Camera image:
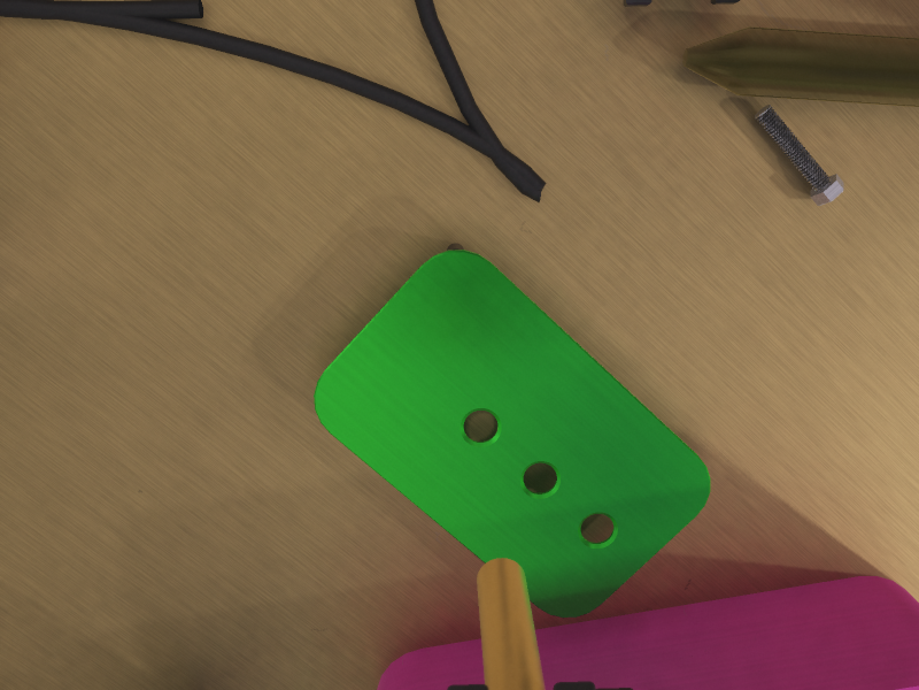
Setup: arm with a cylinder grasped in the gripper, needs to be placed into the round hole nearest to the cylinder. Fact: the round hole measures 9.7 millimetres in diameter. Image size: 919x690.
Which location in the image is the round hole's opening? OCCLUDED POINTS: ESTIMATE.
(480, 427)

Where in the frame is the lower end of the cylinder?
(501, 579)

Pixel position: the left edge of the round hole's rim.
(463, 430)

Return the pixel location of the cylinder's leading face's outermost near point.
(498, 558)

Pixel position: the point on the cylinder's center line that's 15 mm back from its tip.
(507, 630)

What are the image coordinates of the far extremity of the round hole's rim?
(483, 443)

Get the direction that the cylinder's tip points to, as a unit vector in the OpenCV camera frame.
[-0.02, -0.29, 0.96]

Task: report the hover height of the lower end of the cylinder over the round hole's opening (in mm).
84.7

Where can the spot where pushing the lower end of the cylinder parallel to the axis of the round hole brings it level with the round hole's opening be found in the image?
(480, 419)

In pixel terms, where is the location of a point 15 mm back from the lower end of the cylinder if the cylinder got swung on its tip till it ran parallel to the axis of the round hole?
(507, 627)

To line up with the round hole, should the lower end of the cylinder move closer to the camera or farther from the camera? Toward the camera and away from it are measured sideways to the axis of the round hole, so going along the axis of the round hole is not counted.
Farther

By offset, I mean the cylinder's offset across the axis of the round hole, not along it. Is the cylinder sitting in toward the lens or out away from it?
in

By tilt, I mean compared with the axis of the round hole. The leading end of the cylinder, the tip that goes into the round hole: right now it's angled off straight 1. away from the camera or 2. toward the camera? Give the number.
2

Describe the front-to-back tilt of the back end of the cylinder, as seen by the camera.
Leaning away from the camera

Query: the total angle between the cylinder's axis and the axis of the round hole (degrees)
2
